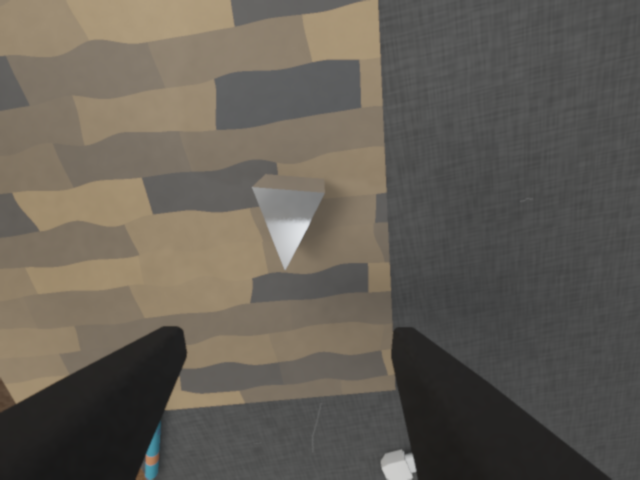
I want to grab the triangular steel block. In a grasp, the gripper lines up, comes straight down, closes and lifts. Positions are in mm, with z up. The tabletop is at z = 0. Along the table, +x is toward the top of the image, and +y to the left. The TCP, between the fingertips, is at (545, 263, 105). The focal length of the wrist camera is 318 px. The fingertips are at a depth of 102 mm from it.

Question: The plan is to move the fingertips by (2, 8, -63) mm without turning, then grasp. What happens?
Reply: The fingers miss it, and close on air.

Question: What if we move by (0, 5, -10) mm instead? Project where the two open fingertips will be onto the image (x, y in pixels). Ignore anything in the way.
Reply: (184, 322) and (372, 323)

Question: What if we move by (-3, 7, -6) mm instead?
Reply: (173, 336) and (367, 337)

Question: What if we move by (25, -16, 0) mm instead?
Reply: (227, 270) and (453, 271)

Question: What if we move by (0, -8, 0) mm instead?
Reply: (209, 341) and (415, 342)
